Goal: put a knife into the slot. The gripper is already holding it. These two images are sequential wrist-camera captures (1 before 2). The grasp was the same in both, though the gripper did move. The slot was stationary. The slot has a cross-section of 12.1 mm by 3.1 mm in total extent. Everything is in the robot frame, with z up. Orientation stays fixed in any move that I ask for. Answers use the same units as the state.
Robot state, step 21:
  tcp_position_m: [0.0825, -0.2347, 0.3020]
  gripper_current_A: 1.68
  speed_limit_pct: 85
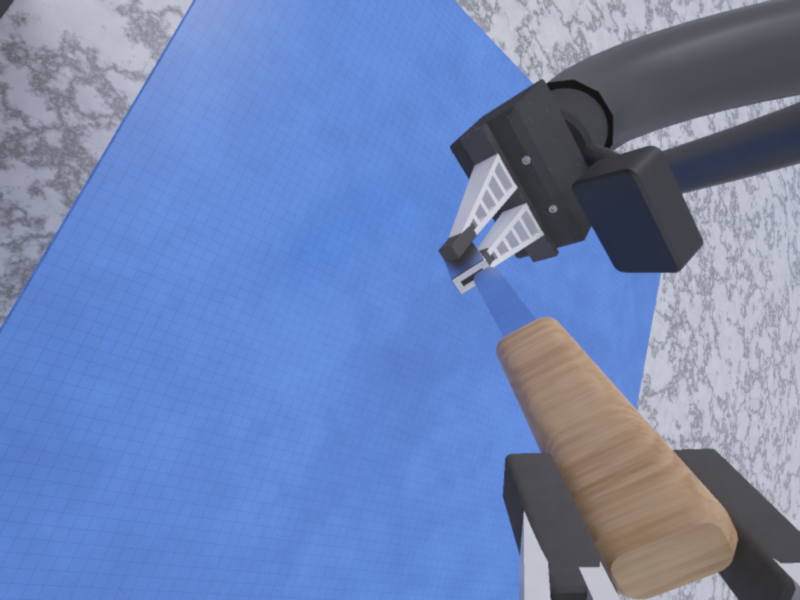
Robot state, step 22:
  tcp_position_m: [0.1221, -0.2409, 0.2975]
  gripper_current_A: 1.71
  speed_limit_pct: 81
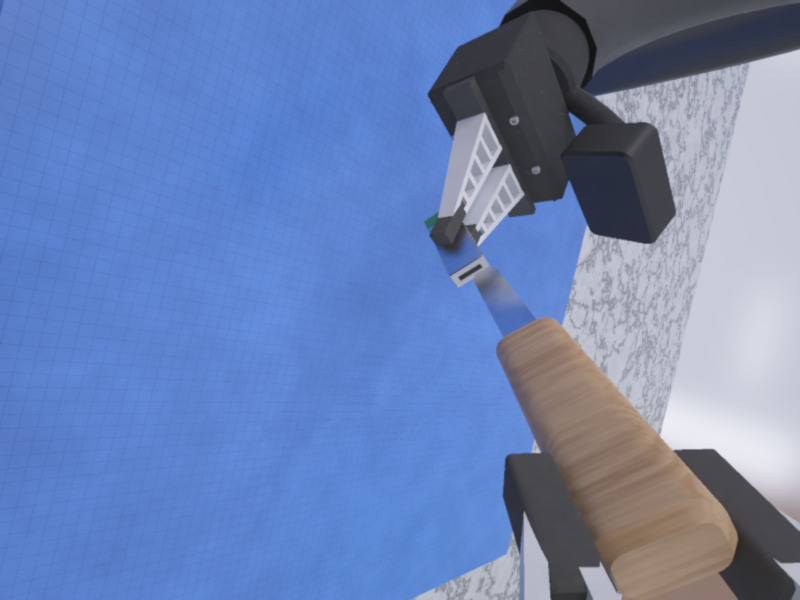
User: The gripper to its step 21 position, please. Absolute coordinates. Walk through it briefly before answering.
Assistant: Now at [0.1221, -0.2409, 0.2975]
Move by [-0.0396, 0.0062, 0.0045]
x: 0.1221 - 0.0396 = 0.0825
y: -0.2409 + 0.0062 = -0.2347
z: 0.2975 + 0.0045 = 0.3020
=> [0.0825, -0.2347, 0.3020]
